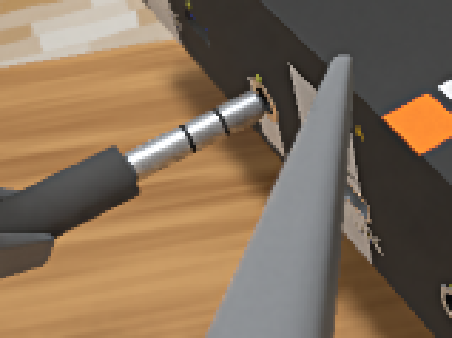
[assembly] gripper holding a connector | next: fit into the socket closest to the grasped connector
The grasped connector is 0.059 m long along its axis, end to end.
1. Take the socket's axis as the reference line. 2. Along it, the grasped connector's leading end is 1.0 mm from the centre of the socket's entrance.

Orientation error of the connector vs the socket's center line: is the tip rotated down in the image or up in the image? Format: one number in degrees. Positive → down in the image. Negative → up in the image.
0

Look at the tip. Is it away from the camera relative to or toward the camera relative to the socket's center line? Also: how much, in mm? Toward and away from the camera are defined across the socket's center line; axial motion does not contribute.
Can't tell exactly from this view: probably between 7 mm toward and 4 mm away. A closer look or another angle would help.
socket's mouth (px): (264, 100)
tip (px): (260, 102)
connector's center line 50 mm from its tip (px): (28, 219)
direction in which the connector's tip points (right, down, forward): [0.80, -0.44, 0.41]
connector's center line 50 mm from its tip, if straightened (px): (28, 219)
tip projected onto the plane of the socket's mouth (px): (264, 100)
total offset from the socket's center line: 0 mm
